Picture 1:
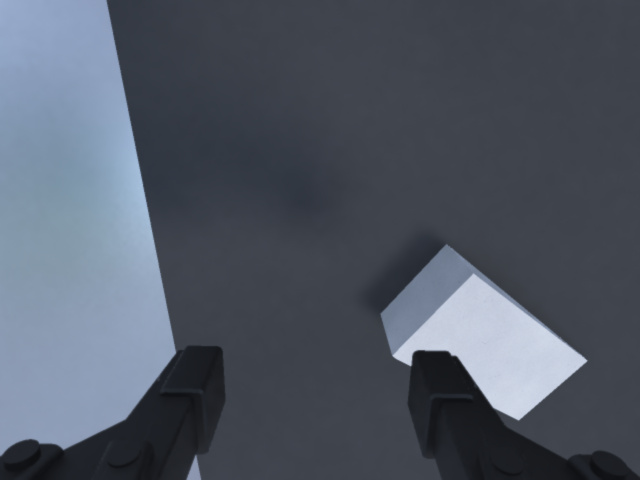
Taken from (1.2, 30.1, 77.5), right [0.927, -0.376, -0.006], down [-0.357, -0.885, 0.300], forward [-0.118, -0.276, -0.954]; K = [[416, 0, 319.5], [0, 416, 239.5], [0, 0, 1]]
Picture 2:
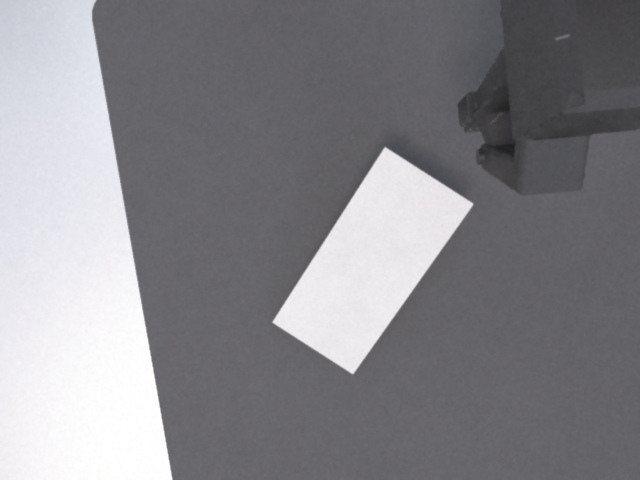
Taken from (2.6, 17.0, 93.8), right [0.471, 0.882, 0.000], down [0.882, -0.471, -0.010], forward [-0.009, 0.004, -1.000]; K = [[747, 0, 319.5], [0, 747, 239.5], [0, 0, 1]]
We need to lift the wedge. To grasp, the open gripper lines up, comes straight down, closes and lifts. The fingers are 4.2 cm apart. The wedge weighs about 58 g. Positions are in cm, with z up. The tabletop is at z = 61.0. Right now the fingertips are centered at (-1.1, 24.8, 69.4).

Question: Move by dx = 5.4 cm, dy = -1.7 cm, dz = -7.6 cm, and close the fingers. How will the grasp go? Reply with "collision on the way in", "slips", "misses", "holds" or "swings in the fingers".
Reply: slips

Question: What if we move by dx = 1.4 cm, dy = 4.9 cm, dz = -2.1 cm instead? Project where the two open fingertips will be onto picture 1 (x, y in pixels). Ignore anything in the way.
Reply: (208, 138) and (383, 141)
